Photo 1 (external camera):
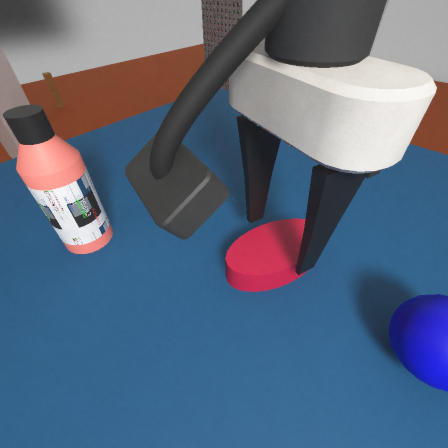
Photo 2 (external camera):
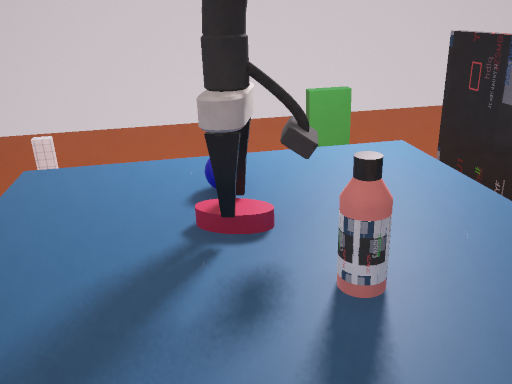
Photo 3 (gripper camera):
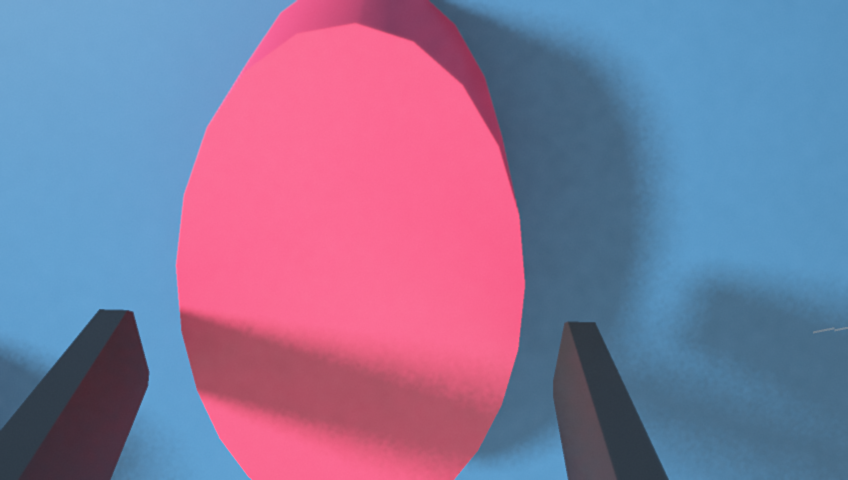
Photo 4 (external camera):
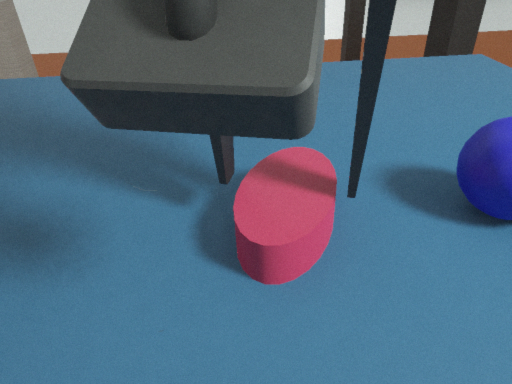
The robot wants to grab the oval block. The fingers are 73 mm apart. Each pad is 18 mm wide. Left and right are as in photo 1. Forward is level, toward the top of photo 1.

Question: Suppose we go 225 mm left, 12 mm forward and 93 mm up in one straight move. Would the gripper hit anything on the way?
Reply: Yes
